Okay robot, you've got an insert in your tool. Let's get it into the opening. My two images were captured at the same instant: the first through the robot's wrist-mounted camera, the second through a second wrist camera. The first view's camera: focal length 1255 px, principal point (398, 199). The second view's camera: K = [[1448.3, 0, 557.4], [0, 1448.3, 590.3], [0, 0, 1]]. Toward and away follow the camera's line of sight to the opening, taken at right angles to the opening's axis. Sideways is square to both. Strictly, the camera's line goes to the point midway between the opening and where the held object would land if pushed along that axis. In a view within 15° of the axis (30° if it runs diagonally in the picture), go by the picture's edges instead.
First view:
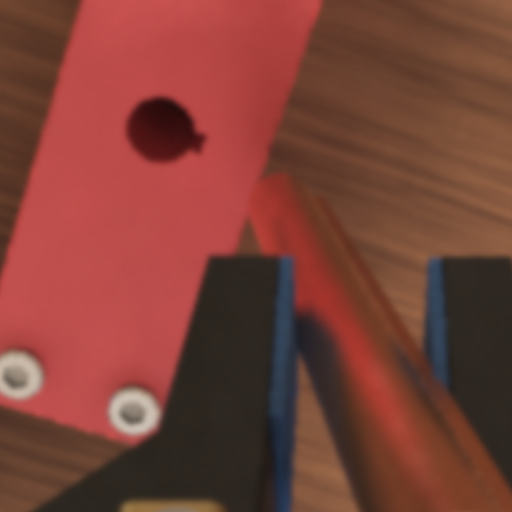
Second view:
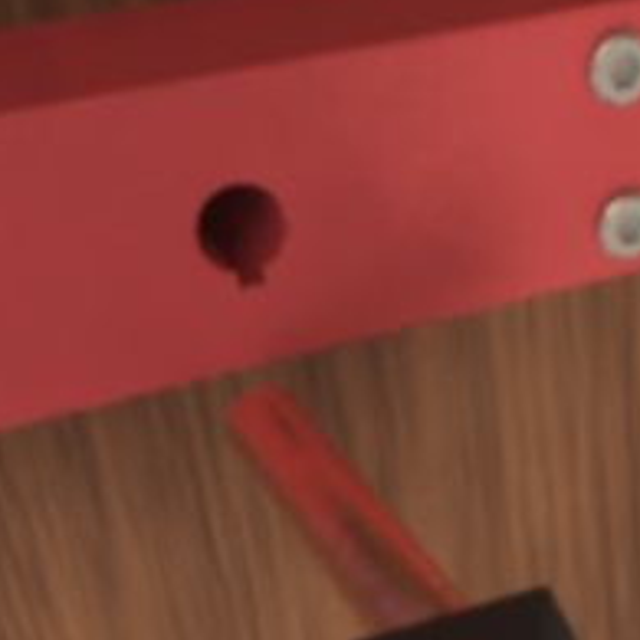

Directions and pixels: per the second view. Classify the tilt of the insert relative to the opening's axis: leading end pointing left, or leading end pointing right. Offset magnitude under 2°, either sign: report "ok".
left
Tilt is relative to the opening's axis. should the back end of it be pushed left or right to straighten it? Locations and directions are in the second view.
left
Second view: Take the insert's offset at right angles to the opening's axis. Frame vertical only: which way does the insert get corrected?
Toward the top
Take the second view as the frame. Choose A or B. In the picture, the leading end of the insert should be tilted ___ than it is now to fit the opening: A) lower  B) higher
A
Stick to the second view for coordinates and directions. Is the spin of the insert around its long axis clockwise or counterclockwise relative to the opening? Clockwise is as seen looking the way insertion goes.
counterclockwise
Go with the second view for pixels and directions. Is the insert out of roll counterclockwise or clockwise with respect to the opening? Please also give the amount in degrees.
counterclockwise, 19°
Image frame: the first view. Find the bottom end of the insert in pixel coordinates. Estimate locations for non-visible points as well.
(280, 205)
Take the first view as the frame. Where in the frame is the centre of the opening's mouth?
(160, 130)
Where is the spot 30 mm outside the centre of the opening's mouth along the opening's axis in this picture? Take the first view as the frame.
(110, 206)
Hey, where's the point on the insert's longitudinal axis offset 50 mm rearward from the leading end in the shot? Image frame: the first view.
(352, 357)
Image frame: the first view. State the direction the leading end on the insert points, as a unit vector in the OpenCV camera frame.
[-0.20, -0.23, 0.95]
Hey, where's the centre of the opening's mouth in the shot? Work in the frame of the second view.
(242, 229)
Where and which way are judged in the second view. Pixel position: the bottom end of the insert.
(262, 421)
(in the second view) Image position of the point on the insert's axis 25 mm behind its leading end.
(387, 579)
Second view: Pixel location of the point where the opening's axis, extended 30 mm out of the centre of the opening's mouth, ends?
(350, 356)
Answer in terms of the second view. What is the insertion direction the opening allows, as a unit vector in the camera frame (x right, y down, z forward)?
[-0.42, -0.49, 0.76]
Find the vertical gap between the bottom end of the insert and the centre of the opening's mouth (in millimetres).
5 mm
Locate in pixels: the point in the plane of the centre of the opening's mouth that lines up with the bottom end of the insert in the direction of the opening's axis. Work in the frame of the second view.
(249, 401)
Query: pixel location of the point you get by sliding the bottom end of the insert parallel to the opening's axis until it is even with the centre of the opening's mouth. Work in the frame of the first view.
(282, 193)
